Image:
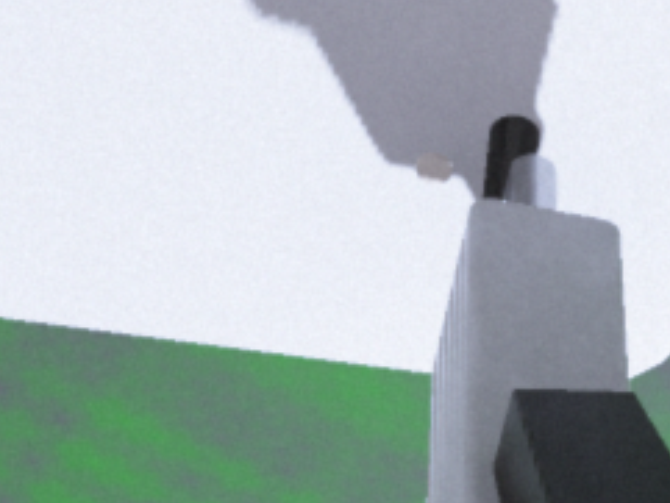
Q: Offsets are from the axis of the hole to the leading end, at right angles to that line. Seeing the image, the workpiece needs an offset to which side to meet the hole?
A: The left

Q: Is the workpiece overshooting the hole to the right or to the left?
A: right

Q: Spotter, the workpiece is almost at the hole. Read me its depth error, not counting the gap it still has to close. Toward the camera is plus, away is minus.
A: -1.1 mm

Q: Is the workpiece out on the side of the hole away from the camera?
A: Yes

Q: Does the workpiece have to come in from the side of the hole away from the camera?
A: Yes

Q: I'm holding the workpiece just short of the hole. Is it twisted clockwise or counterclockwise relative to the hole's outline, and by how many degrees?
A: Clockwise, 5 degrees.
